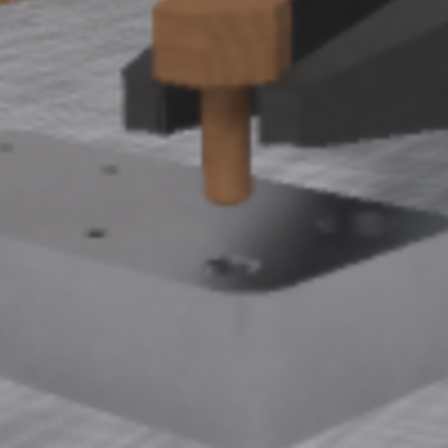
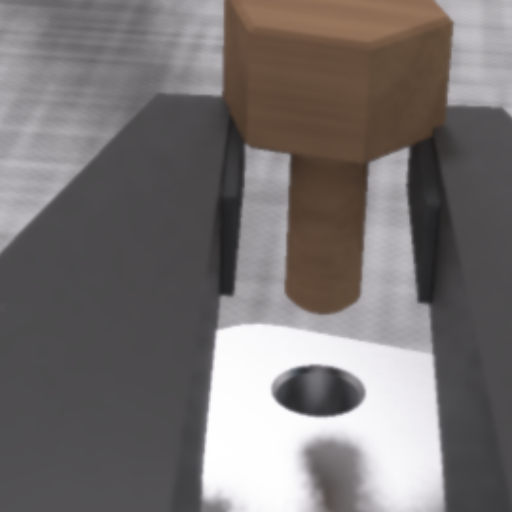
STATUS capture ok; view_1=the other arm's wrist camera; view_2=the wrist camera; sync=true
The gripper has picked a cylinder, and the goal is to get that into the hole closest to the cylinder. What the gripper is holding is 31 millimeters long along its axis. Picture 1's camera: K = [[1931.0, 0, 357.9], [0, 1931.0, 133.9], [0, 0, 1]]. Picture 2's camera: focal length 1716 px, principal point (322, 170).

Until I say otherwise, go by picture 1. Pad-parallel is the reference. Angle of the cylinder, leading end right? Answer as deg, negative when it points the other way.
0
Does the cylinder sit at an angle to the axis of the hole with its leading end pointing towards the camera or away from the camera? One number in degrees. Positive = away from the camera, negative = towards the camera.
0
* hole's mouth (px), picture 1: (230, 266)
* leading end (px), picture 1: (228, 201)
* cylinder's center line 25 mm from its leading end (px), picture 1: (222, 36)
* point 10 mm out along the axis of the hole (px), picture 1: (228, 202)
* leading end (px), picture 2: (322, 301)
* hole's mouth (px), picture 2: (318, 390)
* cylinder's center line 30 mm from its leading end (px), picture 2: (337, 6)
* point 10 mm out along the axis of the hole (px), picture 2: (322, 302)
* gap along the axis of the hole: 10.2 mm
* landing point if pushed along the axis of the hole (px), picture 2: (317, 390)
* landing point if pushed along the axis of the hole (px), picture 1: (230, 266)
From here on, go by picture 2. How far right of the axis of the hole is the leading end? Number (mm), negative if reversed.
-0.1
